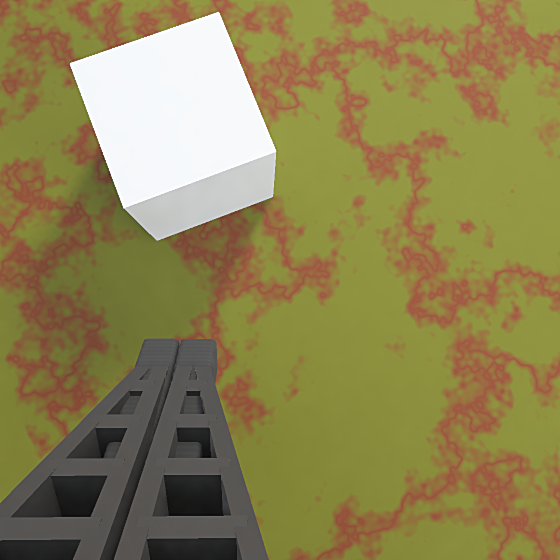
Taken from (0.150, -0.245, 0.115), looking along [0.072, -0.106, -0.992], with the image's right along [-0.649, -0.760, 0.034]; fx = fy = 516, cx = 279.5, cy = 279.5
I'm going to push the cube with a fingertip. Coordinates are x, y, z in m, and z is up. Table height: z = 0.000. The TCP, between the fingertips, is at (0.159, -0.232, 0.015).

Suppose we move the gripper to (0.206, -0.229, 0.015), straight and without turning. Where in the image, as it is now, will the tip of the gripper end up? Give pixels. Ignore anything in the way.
(19, 181)

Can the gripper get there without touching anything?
Yes.

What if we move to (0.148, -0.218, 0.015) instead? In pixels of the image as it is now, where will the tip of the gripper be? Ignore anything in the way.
(161, 448)

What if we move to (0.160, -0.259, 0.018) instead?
(285, 255)

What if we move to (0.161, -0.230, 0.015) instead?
(169, 350)
